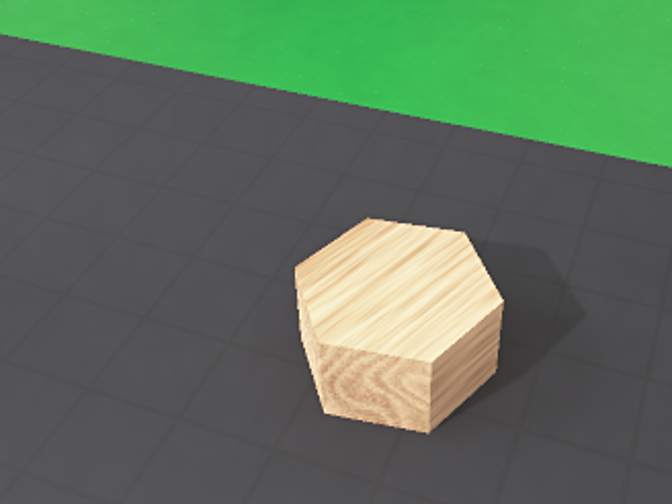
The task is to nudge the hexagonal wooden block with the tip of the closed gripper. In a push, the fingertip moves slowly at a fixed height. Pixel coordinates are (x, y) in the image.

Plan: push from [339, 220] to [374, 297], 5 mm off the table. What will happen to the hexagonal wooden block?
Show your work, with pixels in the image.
In the image, it goes mostly down.
The center of mass is at [396, 320]. Projected to the push's height, it's at [396, 345].
The push's line passes through the center of mass.
Pushing down, through the center of mass, slides it with almost no turn.
Answer: It slides along with almost no turn.
